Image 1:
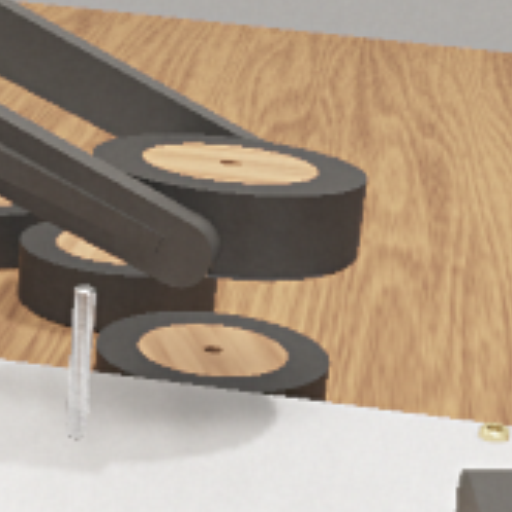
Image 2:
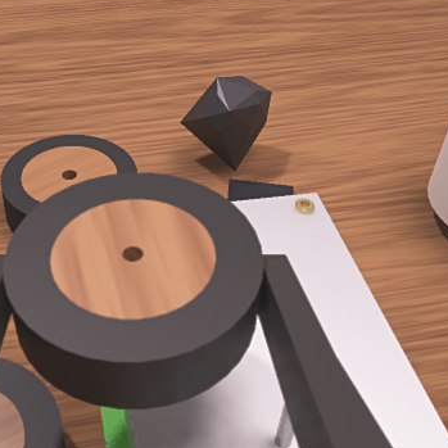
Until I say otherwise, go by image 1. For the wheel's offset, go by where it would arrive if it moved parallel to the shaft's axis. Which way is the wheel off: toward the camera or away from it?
Away from the camera, 23.2 mm.
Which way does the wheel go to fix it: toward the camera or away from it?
Toward the camera, 23.2 mm.
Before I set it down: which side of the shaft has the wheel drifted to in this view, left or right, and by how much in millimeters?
Right, 20.1 millimeters
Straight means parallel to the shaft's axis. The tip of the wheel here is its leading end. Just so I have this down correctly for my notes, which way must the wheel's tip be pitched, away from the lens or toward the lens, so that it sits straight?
Away
